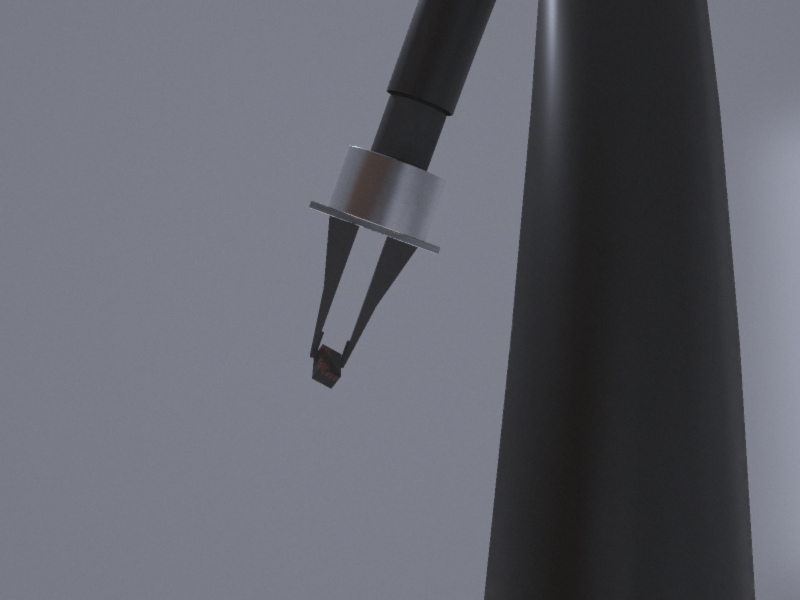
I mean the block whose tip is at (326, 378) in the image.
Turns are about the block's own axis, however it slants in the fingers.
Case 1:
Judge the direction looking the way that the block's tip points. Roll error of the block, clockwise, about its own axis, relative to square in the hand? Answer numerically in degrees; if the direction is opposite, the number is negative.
-14
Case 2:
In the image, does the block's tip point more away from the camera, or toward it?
toward
